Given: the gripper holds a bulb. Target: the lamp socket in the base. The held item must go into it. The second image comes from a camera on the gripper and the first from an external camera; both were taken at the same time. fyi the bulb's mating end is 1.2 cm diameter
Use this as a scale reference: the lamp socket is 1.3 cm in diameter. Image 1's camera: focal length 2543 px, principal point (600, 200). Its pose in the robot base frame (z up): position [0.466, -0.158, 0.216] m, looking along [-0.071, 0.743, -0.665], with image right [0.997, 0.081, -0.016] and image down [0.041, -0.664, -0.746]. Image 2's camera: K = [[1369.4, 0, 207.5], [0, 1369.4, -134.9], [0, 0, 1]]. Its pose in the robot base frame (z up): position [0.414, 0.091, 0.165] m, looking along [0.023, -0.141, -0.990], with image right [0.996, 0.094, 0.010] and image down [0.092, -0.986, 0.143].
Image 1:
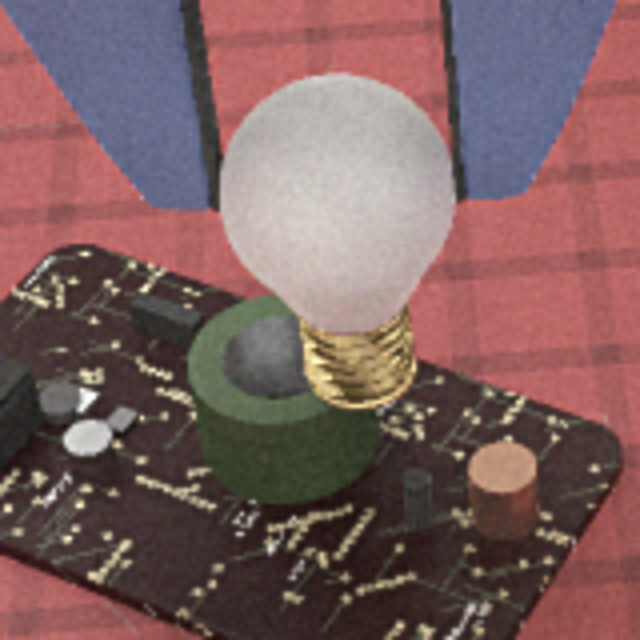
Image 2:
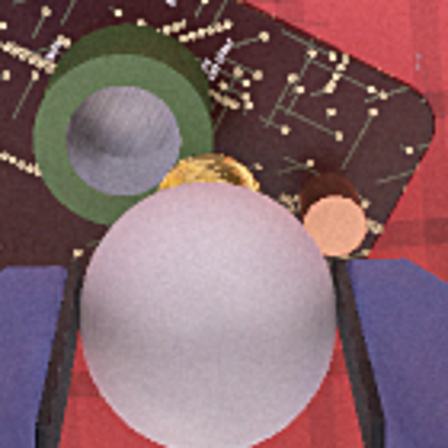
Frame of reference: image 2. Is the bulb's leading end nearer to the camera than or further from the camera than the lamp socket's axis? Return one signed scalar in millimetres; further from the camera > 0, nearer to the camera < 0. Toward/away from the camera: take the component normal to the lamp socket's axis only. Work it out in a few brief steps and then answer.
Image 2: leading end at (209, 201), lamp socket at (122, 141)
Image 1: leading end at (362, 372), lamp socket at (279, 356)
Let g be the gap along the axis, d the offset away from image 2's camera, and s the offset to the right in image 2
s ≈ 10.1 mm
In image 2 it looks 5.2 mm out along the axis: 0.34 g + 0.94 d - 0.09 s = 5.2
In image 1 it looks -3.0 mm out along the axis: 0.71 g - 0.68 d - 0.17 s = -3.0
Solving: g = 3.3 mm, d = 5.3 mm
Final answer: 5.3
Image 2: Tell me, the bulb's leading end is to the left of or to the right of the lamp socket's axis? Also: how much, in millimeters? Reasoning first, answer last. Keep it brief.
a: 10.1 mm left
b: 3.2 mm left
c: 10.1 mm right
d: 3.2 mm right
Leading end at (209, 201), lamp socket at (122, 141)
Gap along the axis ≈ 3.2 mm
Pushed straight in, it lands at (208, 190)
Its miss has a component of 88.5 px to the right
Scale that way ≈ 8.8 px/mm
Offset = 88.5 / 8.8 = 10.1 mm
Final answer: c
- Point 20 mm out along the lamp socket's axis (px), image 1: (260, 223)
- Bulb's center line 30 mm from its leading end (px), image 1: (334, 165)
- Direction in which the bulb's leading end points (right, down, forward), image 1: [0.03, 0.74, 0.67]
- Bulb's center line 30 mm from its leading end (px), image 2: (207, 332)
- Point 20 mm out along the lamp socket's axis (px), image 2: (112, 210)
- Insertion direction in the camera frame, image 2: [-0.01, -0.14, 0.99]
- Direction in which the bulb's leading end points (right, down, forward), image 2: [0.00, -0.15, 0.99]
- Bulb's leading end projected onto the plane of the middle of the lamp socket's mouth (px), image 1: (364, 393)
